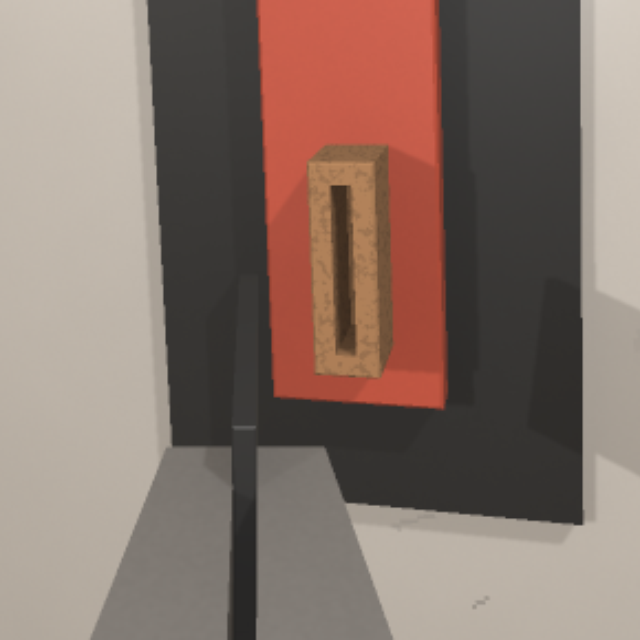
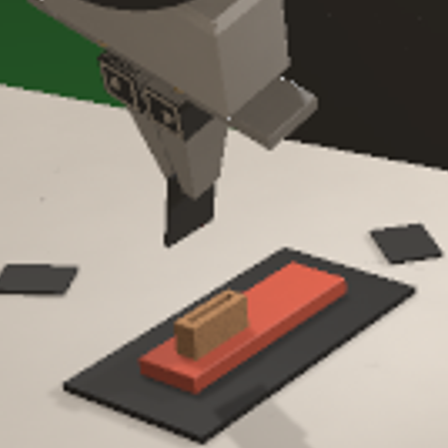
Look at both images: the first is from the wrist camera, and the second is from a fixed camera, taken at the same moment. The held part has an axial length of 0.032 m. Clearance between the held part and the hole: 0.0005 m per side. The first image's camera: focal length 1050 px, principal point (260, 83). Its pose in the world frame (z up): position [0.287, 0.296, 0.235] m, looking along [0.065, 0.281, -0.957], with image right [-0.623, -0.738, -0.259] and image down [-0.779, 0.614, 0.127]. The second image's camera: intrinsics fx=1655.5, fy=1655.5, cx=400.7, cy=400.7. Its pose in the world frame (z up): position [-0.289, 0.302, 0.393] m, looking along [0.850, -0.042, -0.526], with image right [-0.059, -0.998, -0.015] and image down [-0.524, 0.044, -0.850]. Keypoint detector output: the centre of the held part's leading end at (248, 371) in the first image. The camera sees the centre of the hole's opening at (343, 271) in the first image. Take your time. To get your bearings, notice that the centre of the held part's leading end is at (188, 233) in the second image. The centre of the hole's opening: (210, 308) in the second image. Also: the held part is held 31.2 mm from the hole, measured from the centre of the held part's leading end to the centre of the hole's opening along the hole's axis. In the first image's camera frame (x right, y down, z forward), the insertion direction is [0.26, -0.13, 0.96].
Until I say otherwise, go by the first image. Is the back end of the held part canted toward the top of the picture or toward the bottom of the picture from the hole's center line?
Down
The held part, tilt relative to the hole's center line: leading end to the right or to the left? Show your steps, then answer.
Leading end at (248, 371)
30 mm back along its center line: (245, 538)
If it were straight, that would be at (157, 503)
The difference has a component of 84.7 px to the right
At about 10.94 px/mm, that's 84.7 / 10.94 = 7.7 mm
Its back end leans asin(7.7 / 30) = 15° that way, so its leading end points to the left
Final answer: Left
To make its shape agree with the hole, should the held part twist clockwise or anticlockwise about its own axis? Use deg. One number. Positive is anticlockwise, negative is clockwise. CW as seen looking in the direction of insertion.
3
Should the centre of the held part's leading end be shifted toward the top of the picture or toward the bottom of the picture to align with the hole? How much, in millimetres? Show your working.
Leading end at (248, 371), hole at (343, 271)
Gap along the axis ≈ 31.2 mm
Pushed straight in, it lands at (307, 287)
Its miss has a component of 18.3 px toward the bottom of the picture
Scale that way ≈ 6.75 px/mm
Offset = 18.3 / 6.75 = 2.7 mm
Final answer: Up, 2.7 mm
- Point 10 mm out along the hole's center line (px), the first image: (329, 294)
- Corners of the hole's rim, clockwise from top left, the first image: (329, 185), (351, 185), (356, 356), (335, 355)
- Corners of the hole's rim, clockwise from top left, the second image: (185, 320), (228, 294), (234, 296), (192, 323)
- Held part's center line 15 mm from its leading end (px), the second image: (190, 201)
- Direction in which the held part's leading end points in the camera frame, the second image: [-0.14, 0.70, 0.70]
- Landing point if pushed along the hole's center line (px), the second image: (195, 307)
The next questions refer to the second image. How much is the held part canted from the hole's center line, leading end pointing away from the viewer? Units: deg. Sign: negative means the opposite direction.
14
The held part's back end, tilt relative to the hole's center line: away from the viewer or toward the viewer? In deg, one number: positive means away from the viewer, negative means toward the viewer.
-14
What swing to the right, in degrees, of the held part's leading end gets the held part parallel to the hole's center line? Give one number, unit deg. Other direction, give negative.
7
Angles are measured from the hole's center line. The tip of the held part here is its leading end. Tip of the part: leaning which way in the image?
Left
